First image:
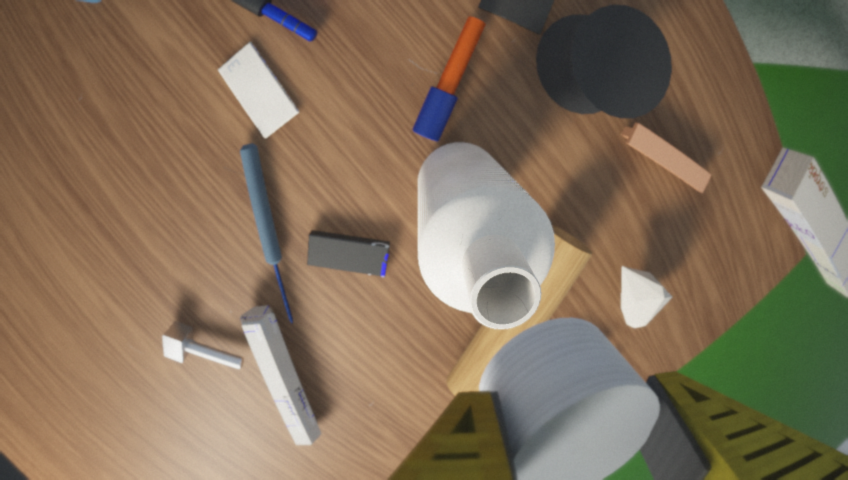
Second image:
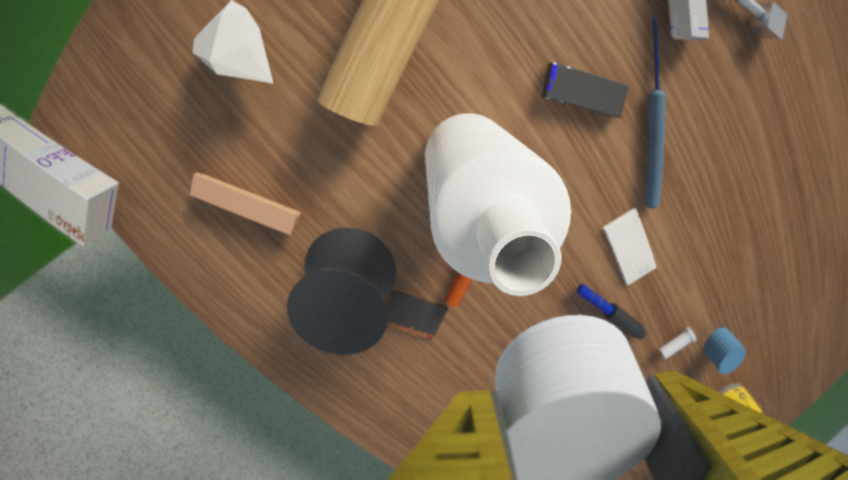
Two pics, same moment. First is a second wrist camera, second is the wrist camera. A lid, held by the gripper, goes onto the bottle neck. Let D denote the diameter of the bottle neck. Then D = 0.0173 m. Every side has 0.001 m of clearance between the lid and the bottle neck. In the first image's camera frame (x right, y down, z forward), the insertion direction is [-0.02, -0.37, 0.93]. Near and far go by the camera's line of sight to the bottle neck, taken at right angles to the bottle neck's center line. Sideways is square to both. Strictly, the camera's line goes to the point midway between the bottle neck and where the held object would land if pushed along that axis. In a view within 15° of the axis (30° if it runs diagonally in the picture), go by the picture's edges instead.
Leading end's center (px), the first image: (545, 375)
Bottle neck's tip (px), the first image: (506, 299)
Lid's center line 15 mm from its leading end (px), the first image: (585, 440)
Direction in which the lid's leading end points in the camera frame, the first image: [-0.15, -0.37, 0.92]
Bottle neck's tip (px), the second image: (525, 264)
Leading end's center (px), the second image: (564, 371)
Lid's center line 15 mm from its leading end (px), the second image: (578, 441)
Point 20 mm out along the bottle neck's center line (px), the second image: (550, 314)
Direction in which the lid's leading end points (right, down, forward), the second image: [0.12, -0.40, 0.91]
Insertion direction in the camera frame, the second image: [-0.02, -0.41, 0.91]
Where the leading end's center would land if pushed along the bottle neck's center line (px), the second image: (522, 278)
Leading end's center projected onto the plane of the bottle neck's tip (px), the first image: (508, 285)
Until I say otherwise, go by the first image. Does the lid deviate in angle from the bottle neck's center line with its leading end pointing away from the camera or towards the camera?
Towards
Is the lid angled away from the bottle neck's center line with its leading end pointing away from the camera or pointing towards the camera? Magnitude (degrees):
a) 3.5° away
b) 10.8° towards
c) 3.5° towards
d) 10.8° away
c
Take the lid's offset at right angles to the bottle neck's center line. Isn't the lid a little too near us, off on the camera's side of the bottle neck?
Yes
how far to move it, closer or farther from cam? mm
farther, 3 mm
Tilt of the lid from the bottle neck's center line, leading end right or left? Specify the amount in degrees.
Left, 7.0°
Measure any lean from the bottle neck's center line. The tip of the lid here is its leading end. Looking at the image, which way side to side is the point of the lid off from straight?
Left
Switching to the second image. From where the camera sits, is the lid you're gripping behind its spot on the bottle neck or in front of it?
Behind
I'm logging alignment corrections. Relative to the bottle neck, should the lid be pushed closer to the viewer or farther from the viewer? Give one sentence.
It should be pushed closer to the viewer.
